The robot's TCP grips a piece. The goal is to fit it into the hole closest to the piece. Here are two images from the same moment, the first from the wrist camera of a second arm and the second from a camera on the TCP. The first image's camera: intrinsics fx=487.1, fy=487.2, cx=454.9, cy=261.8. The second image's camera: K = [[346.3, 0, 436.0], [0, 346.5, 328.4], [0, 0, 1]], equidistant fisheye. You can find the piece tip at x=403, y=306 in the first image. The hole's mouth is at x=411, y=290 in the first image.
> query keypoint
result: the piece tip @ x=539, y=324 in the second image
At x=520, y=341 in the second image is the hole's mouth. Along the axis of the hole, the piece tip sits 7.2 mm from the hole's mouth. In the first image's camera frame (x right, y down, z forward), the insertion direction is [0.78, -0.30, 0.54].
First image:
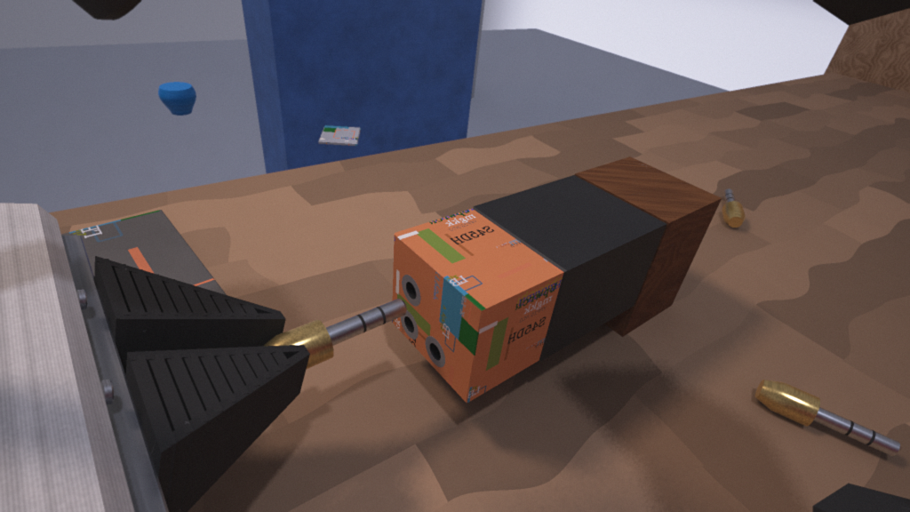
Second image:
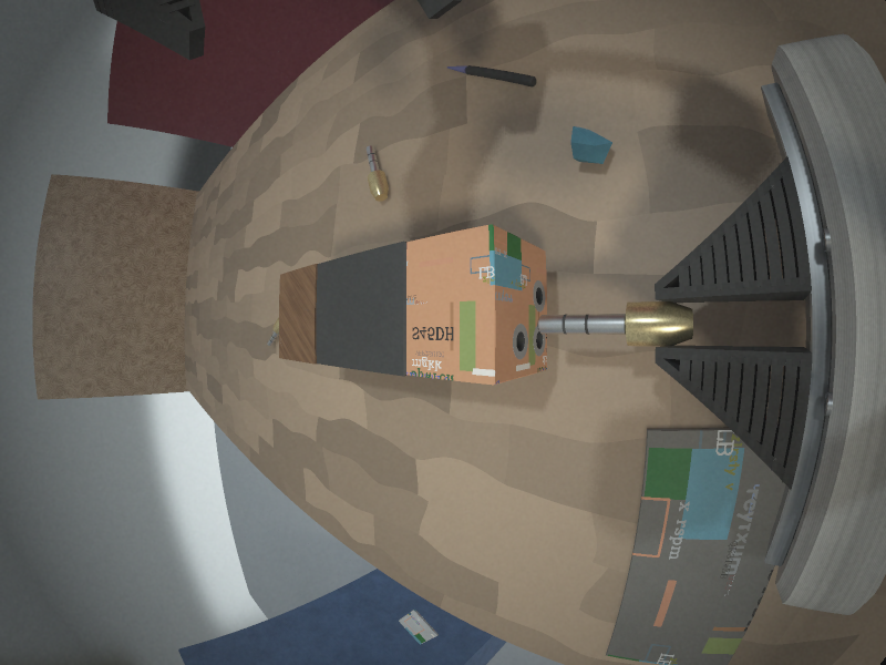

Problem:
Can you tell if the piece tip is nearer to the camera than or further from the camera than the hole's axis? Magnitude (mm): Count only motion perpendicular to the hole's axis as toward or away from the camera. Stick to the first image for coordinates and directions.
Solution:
Nearer, 4.1 mm
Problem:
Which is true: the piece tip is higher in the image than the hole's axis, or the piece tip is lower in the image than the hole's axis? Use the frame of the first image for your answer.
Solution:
Lower
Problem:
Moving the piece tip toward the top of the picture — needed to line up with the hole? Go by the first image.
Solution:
Yes
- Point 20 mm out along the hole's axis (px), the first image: x=362, y=309
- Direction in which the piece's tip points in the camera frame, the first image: [0.78, -0.30, 0.54]
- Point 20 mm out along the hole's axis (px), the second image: x=576, y=342
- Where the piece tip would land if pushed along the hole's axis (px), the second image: x=520, y=324
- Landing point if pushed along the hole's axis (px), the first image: x=420, y=299
